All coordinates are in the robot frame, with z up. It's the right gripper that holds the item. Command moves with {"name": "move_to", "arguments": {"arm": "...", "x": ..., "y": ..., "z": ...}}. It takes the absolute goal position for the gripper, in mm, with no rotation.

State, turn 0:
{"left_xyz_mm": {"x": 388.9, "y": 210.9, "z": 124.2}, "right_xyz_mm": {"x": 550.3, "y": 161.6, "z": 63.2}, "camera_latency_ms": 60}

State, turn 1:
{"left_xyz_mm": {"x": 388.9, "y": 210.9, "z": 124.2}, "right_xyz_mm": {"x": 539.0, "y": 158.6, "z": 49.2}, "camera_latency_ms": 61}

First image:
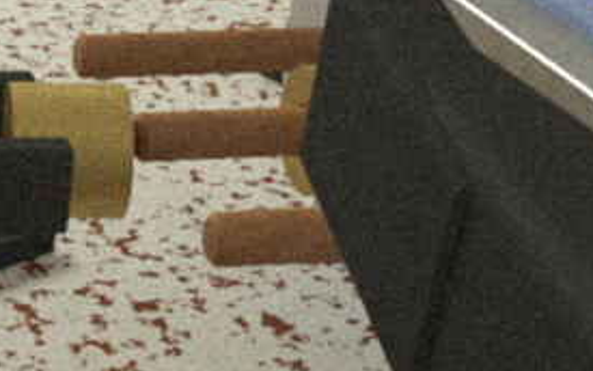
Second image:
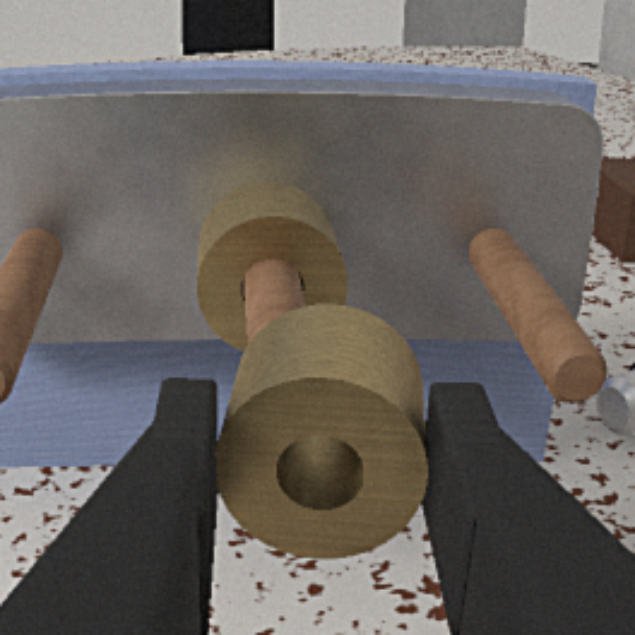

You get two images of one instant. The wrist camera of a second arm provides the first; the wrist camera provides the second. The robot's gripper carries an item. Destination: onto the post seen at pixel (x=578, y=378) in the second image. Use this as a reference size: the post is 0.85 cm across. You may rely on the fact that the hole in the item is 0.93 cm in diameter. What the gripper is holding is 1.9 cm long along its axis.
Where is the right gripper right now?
{"x": 539.0, "y": 158.6, "z": 49.2}

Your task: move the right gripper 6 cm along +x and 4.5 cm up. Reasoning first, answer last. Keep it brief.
Now at {"x": 539.0, "y": 158.6, "z": 49.2}
Move by {"x": 60.0, "y": 0.0, "z": 45.0}
x: 539.0 + 60.0 = 599.0
y: 158.6 + 0.0 = 158.6
z: 49.2 + 45.0 = 94.2
=> {"name": "move_to", "arguments": {"arm": "right", "x": 599.0, "y": 158.6, "z": 94.2}}
